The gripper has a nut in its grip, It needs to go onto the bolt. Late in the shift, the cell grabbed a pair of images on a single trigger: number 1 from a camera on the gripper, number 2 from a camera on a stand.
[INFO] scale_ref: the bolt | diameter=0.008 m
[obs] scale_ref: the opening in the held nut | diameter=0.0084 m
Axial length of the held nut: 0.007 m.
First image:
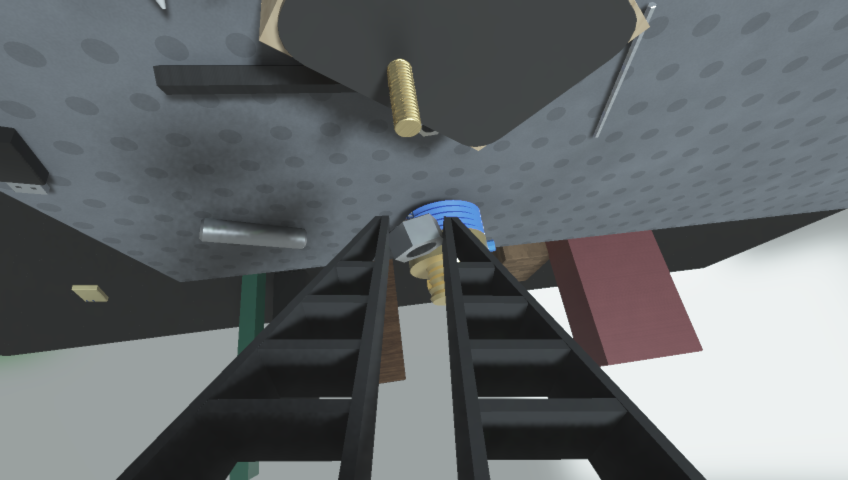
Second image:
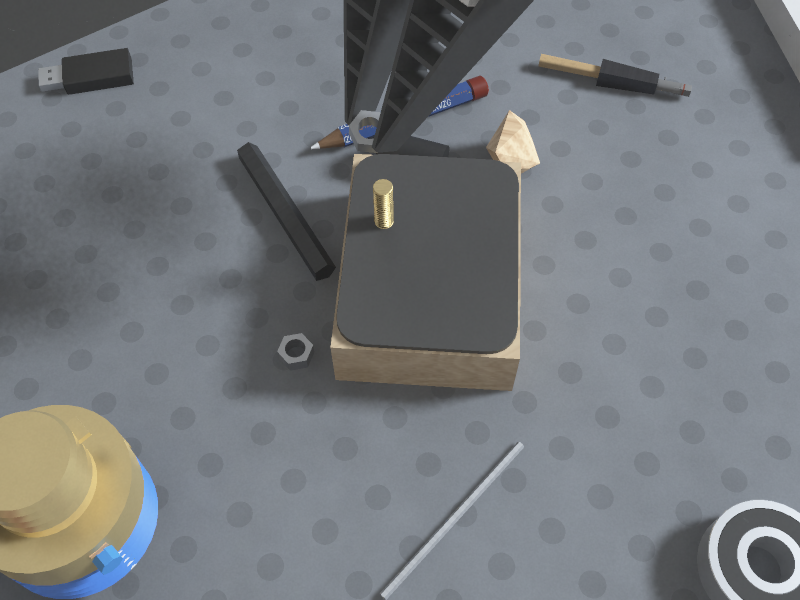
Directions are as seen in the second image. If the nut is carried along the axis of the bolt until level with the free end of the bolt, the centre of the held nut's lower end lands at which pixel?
(371, 185)
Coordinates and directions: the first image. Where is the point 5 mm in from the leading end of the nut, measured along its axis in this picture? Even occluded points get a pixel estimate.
(418, 243)
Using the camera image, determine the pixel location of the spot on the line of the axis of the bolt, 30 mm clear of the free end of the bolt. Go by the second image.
(381, 135)
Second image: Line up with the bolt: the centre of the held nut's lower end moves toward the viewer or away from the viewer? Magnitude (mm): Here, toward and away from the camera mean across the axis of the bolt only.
Toward, 0.6 mm
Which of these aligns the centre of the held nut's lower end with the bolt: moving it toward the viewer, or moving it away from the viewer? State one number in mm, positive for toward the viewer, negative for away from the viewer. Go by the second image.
+0.6
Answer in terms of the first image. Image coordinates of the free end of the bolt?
(408, 128)
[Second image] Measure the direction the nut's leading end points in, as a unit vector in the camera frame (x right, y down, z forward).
[-0.07, 0.24, 0.97]
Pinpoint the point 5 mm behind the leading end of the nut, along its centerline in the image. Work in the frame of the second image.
(369, 130)
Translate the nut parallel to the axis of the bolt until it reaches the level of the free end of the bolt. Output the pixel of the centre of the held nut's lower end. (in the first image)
(398, 137)
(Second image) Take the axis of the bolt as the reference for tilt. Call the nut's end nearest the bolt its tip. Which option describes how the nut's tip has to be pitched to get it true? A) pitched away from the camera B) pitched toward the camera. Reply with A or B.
B
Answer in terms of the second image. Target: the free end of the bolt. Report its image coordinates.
(382, 186)
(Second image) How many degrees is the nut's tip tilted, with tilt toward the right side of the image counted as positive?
-3.5°
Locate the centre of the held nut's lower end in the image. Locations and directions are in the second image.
(369, 135)
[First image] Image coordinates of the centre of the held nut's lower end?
(411, 227)
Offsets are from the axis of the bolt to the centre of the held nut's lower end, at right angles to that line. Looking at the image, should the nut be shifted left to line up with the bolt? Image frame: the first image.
No
